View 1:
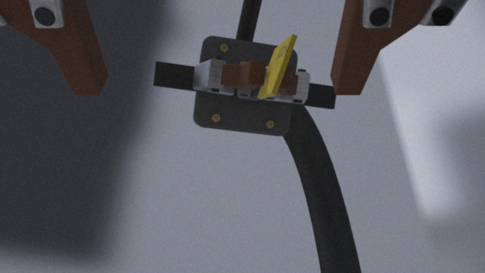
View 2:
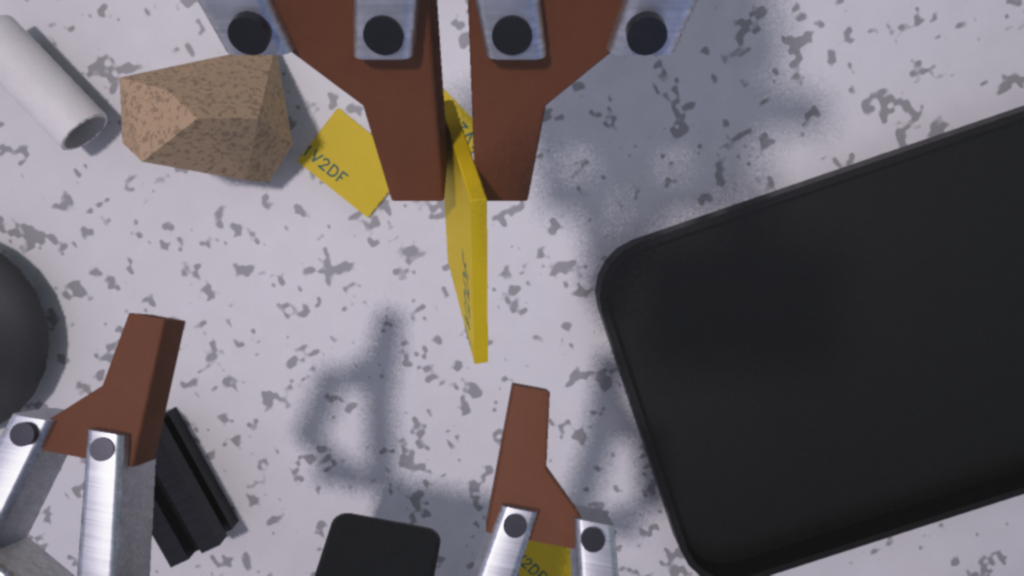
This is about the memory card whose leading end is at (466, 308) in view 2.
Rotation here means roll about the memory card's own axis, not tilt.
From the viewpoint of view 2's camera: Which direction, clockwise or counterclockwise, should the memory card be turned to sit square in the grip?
Clockwise
